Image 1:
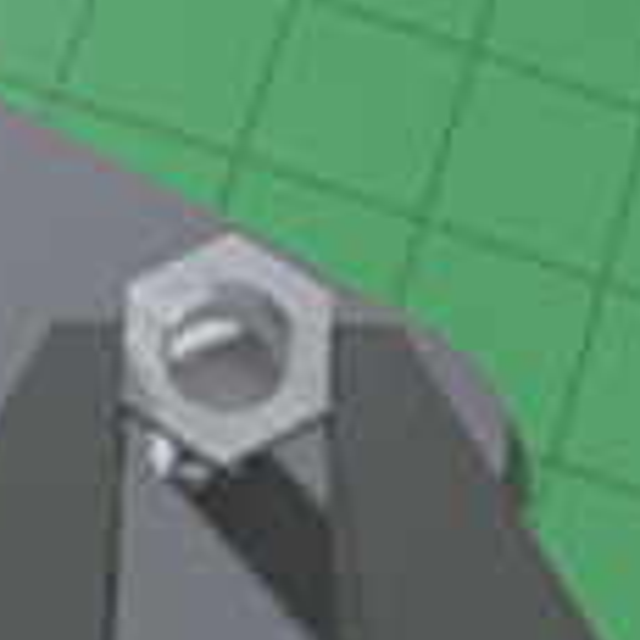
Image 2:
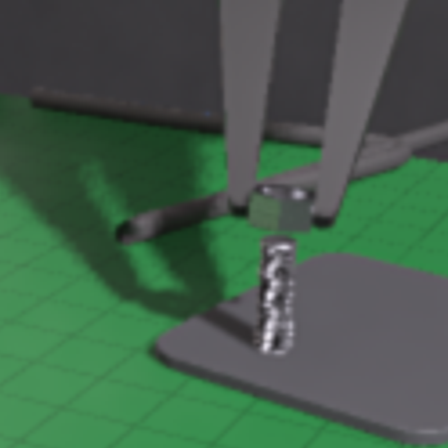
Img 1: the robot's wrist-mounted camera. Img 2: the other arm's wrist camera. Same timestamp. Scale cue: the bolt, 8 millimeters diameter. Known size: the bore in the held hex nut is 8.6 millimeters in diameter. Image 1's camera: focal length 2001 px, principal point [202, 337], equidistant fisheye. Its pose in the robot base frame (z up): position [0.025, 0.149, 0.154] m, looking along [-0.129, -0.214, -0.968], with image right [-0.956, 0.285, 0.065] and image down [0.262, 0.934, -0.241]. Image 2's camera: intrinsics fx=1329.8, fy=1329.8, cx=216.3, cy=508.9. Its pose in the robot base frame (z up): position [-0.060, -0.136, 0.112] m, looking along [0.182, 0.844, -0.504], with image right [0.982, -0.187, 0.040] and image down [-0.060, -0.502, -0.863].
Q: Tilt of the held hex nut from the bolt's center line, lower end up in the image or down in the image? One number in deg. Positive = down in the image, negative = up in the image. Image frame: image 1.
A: -4

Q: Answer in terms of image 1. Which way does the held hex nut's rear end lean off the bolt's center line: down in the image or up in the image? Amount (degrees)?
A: Down, 4°

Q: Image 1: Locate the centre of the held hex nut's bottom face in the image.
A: [225, 363]

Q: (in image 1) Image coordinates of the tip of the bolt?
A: [221, 374]

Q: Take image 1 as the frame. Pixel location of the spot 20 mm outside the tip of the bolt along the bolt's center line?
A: [247, 297]

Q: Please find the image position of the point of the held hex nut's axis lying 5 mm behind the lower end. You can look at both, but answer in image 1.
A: [226, 351]

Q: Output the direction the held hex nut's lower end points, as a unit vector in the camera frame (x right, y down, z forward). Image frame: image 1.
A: [-0.01, 0.17, 0.99]

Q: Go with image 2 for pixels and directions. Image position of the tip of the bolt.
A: [279, 240]

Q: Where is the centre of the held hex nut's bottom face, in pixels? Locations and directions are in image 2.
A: [280, 225]

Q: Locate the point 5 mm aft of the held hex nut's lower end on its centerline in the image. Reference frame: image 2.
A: [283, 201]

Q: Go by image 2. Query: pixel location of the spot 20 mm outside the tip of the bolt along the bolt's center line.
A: [285, 143]

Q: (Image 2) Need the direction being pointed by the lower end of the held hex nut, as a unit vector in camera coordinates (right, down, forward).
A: [-0.10, 0.89, 0.44]

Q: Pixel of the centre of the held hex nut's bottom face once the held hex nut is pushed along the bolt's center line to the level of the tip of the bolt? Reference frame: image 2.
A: [279, 240]

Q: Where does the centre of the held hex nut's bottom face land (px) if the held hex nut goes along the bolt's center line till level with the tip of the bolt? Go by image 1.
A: [221, 374]

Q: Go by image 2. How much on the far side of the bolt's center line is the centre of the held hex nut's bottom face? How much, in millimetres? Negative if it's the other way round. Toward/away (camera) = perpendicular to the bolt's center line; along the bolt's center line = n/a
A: 0
